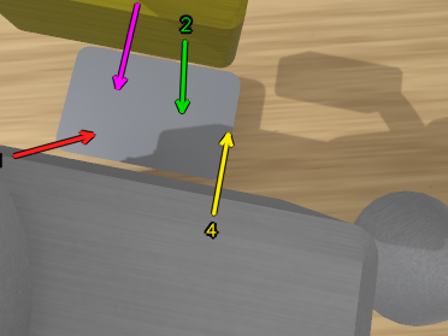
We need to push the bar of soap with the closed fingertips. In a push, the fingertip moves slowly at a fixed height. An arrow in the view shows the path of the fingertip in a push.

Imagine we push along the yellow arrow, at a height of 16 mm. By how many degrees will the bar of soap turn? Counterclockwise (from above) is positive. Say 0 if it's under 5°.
30
